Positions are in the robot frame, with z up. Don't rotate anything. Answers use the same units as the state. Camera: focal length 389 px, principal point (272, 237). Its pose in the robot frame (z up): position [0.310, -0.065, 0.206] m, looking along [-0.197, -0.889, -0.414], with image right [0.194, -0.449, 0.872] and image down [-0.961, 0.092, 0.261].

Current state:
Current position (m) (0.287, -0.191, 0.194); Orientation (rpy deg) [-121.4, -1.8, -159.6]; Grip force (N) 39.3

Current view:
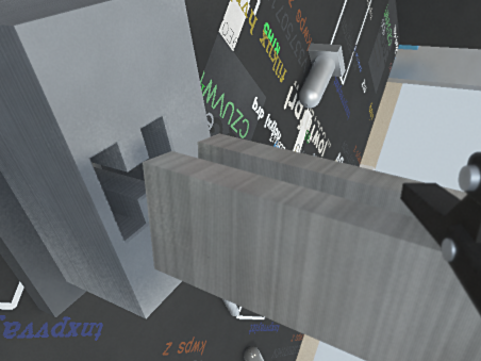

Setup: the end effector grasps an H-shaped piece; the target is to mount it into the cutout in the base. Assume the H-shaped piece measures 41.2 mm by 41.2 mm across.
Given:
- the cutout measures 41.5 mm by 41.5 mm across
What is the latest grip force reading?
39.3 N
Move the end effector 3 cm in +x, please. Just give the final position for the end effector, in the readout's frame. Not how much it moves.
(0.317, -0.191, 0.194)
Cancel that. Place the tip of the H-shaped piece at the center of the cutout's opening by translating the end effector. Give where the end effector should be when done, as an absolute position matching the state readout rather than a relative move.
(0.288, -0.203, 0.159)
